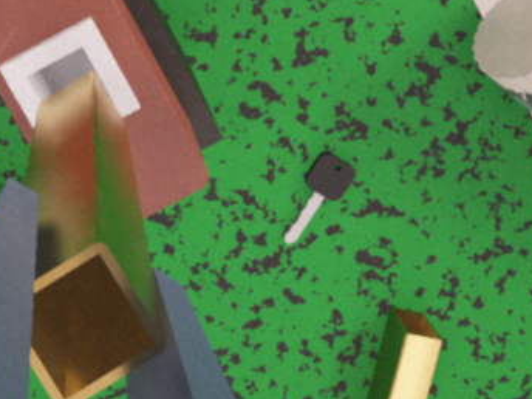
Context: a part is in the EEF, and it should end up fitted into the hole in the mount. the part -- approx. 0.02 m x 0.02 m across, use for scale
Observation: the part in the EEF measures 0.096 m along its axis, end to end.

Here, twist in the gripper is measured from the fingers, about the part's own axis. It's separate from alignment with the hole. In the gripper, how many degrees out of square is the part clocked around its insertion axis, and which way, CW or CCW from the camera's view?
26° CW
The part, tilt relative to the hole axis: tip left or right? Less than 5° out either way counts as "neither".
neither
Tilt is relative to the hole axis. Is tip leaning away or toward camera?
away
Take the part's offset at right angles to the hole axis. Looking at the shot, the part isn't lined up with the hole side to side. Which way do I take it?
Left
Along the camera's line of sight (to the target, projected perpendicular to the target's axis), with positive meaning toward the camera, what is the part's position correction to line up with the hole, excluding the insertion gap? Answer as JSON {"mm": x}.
{"mm": 1.6}
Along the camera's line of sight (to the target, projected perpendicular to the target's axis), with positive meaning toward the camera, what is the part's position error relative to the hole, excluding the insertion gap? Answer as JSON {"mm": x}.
{"mm": -1.6}
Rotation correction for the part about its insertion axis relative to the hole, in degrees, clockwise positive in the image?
+3
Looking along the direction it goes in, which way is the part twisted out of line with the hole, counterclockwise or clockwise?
It's twisted 3° counterclockwise out of line.
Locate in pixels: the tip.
[82, 115]
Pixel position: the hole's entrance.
[69, 88]
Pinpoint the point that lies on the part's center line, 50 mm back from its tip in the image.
[81, 191]
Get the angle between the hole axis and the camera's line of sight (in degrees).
23°
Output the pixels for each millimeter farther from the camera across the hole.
3.0
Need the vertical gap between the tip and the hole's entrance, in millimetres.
15.5 mm
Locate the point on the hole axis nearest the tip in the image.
[69, 109]
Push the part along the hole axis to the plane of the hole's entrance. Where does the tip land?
[81, 93]
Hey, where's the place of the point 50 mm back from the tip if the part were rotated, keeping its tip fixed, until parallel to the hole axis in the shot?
[83, 213]
